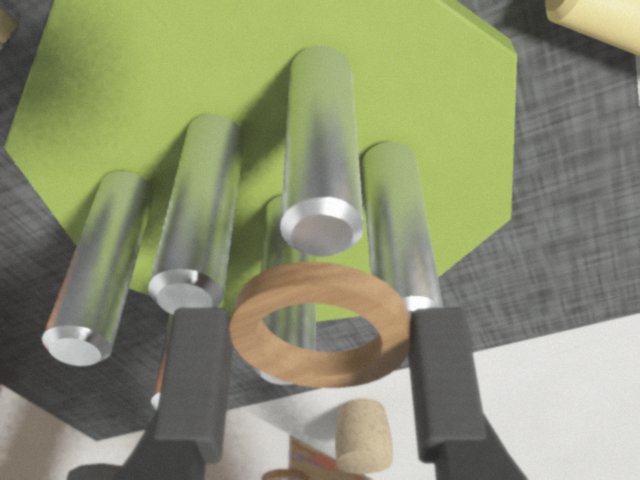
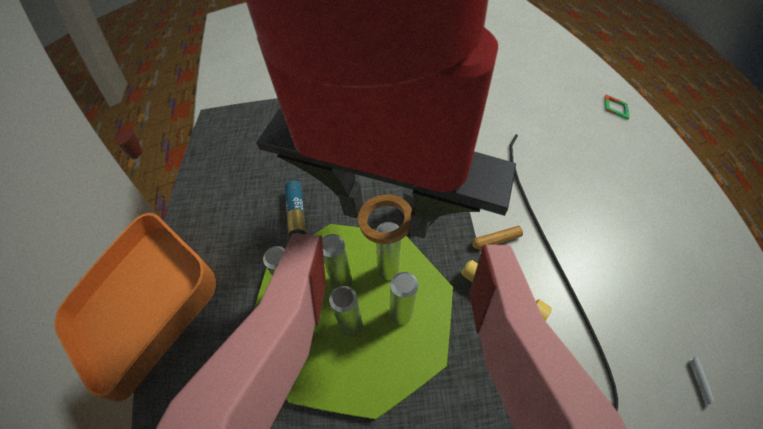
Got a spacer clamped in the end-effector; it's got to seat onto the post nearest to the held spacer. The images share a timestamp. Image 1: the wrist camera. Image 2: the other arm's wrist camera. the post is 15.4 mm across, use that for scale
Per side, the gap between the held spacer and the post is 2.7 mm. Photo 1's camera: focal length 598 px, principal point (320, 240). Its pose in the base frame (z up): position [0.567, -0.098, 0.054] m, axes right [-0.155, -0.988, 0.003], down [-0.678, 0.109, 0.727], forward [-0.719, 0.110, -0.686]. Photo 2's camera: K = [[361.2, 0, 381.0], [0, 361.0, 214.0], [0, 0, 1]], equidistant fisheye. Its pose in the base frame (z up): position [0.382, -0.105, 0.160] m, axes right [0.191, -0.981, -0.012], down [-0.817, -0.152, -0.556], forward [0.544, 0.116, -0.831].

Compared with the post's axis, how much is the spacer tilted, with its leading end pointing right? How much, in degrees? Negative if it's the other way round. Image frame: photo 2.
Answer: 5
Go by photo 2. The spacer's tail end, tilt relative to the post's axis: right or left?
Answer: left
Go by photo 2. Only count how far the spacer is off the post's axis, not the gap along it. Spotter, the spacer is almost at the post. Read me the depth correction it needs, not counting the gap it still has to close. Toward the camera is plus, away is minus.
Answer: -3.3 mm
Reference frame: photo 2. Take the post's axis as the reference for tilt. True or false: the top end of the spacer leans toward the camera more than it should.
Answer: False
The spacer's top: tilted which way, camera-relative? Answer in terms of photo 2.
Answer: Away from the camera.
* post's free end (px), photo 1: (322, 236)
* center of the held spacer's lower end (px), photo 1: (321, 317)
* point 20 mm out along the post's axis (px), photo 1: (322, 326)
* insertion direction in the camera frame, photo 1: [0.00, -0.73, 0.69]
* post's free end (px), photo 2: (388, 231)
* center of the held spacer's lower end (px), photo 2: (386, 221)
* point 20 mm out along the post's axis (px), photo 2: (388, 211)
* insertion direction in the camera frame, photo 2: [0.01, 0.56, 0.83]
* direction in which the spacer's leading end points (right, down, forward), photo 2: [0.10, 0.58, 0.81]
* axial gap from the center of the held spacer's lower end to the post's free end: 15.7 mm
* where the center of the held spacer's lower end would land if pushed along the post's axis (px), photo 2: (386, 235)
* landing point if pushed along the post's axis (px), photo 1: (321, 249)
